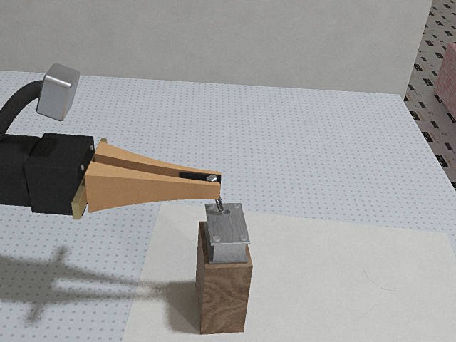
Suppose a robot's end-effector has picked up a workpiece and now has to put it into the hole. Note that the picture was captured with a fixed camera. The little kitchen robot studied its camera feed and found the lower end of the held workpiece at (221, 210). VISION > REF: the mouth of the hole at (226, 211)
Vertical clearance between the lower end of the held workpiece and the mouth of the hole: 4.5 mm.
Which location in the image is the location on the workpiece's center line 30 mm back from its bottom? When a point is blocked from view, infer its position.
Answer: (213, 185)

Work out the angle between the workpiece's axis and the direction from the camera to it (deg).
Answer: 54°

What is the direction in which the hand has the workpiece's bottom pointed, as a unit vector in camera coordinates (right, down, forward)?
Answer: [0.24, 0.81, 0.54]

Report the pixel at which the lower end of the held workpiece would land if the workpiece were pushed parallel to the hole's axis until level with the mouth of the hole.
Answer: (221, 213)

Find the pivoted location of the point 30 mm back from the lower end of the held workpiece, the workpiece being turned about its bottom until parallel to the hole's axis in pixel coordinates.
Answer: (223, 185)

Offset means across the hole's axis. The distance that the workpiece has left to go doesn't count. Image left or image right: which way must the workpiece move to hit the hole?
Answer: Image right

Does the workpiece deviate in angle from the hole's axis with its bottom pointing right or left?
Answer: right

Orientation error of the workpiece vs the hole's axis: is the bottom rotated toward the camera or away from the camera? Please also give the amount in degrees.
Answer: toward, 1°
